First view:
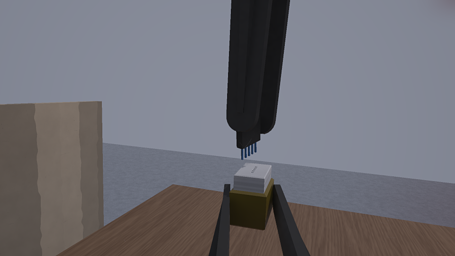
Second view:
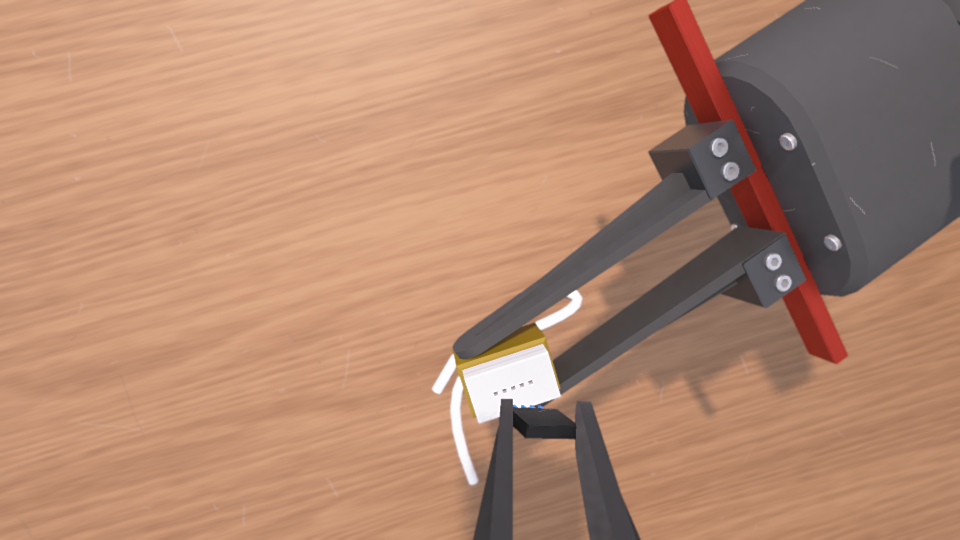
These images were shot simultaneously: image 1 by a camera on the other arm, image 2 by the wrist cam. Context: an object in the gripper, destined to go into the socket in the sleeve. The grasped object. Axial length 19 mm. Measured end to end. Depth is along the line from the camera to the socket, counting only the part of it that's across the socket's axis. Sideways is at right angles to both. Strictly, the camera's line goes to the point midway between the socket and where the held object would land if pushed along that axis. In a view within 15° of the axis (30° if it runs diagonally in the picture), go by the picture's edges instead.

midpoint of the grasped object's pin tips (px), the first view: (249, 155)
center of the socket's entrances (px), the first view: (254, 169)
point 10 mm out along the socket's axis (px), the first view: (254, 149)
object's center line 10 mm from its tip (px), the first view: (248, 136)
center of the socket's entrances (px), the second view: (513, 388)
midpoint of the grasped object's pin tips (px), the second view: (522, 406)
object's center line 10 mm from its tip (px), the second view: (537, 419)
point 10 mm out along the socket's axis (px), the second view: (519, 403)
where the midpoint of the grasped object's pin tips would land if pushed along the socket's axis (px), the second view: (517, 396)
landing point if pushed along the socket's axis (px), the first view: (248, 169)
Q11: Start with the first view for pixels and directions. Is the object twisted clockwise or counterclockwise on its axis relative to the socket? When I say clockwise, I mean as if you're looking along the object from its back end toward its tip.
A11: clockwise
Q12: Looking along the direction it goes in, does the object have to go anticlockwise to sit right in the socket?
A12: Yes
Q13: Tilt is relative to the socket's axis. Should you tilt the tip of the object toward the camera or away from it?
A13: toward
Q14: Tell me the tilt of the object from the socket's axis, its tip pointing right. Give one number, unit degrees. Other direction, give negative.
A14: 3
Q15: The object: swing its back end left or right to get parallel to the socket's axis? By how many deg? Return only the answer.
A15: 3° right
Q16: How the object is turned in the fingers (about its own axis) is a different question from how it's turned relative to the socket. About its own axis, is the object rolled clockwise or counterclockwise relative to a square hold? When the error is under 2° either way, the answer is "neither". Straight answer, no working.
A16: clockwise
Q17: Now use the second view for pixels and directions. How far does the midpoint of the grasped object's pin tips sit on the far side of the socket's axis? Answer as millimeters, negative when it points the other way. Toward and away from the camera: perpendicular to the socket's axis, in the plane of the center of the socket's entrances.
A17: 2.7
